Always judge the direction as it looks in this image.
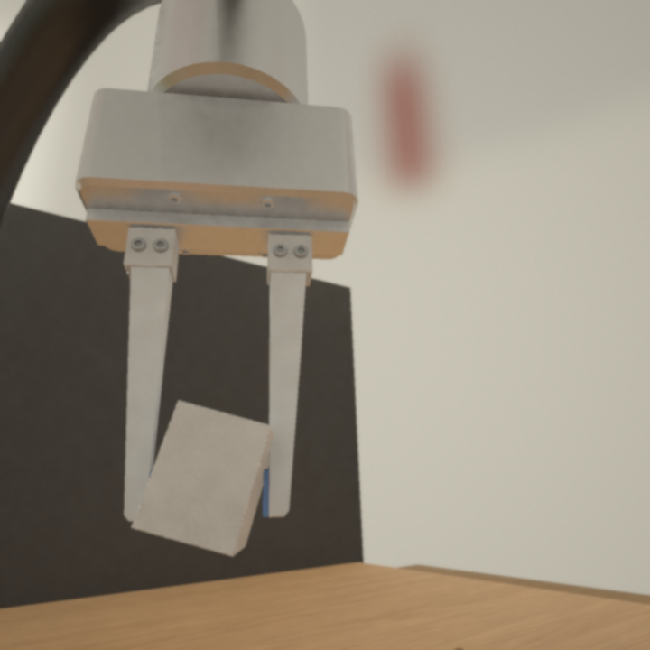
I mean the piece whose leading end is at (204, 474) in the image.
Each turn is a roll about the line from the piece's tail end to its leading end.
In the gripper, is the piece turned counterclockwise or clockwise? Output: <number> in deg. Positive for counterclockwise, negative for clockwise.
-16
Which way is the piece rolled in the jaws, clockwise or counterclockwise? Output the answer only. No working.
clockwise
